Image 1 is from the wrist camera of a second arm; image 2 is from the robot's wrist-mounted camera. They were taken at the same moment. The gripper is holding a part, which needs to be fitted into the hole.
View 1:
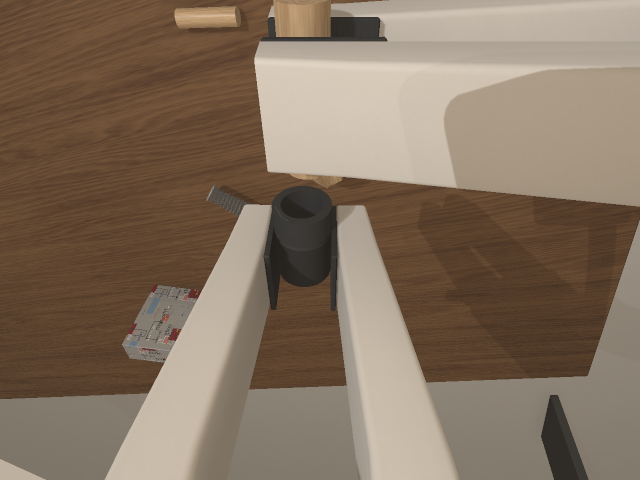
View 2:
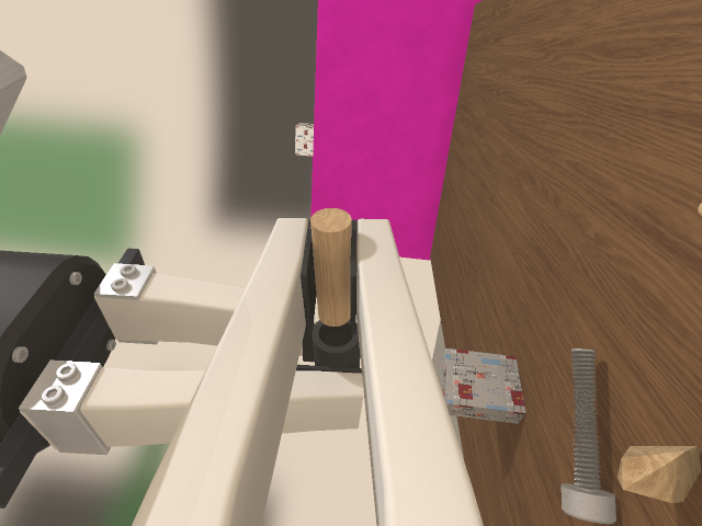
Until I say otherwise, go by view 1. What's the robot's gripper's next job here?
Shift the part 1.9 mm to the left. Then push it straight in.

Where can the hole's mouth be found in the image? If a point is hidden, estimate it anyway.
(301, 204)

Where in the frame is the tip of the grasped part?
(307, 167)

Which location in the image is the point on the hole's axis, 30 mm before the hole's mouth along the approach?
(296, 101)

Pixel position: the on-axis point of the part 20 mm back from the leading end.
(305, 90)

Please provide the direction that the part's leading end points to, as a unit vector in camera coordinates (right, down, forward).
[0.00, 0.70, 0.71]

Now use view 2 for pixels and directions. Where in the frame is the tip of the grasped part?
(334, 313)

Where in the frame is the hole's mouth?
(336, 332)

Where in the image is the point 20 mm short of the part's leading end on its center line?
(333, 269)

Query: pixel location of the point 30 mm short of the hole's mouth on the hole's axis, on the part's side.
(333, 270)

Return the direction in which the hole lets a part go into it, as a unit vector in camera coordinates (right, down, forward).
[0.00, 0.74, 0.68]

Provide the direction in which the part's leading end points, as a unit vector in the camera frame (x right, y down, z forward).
[0.00, 0.74, 0.68]

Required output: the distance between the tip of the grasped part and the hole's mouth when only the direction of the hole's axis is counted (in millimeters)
12.5

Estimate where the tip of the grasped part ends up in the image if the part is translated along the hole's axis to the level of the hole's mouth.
(335, 337)

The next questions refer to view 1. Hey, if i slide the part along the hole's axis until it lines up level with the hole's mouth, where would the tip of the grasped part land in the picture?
(308, 204)

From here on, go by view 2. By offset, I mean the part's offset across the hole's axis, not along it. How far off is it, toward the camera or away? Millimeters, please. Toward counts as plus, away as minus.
+1.9 mm

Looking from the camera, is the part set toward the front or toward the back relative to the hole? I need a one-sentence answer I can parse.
It is set toward the front.
